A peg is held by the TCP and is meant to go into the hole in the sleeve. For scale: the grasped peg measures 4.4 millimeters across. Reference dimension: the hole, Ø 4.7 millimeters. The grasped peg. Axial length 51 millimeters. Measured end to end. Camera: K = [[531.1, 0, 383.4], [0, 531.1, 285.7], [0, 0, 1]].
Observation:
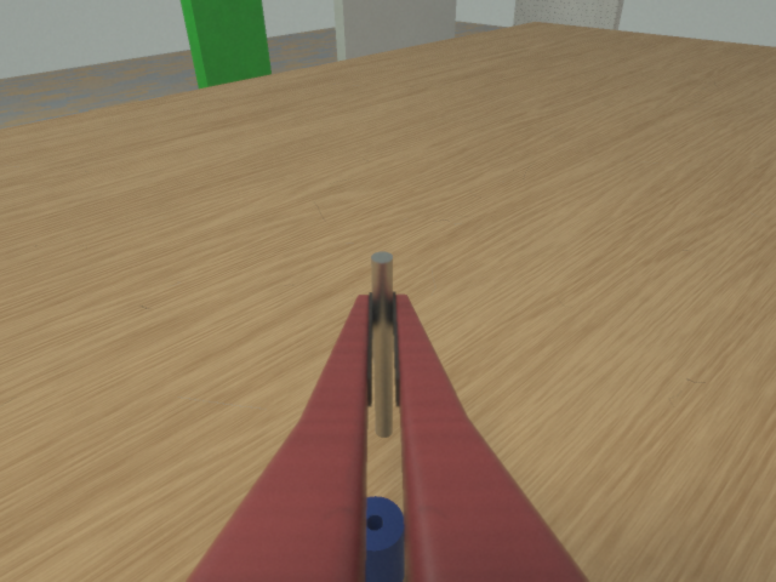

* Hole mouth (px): [374, 522]
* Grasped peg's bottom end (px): [384, 431]
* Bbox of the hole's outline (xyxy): [366, 514, 383, 530]
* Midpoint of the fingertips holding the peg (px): [382, 305]
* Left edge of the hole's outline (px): [366, 522]
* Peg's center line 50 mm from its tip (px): [382, 263]
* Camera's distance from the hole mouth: 16.2 cm
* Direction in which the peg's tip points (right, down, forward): [0.01, 0.83, 0.56]
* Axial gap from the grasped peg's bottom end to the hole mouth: 32 mm
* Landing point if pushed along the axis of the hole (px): [386, 505]
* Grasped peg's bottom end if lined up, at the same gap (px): [370, 447]
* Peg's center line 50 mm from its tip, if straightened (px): [378, 263]
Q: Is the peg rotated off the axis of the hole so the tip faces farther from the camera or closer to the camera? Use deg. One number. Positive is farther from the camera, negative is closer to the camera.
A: 0
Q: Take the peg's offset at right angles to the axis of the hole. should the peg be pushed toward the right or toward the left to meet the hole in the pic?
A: toward the left
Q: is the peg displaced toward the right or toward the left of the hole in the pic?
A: toward the right
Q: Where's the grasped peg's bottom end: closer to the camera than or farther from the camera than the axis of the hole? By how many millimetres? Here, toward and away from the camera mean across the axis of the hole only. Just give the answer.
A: Farther, 5 mm
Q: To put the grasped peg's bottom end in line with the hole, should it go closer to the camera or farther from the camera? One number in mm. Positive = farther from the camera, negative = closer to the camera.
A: -5
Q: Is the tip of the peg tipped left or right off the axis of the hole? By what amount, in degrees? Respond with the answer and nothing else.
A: Left, 1°
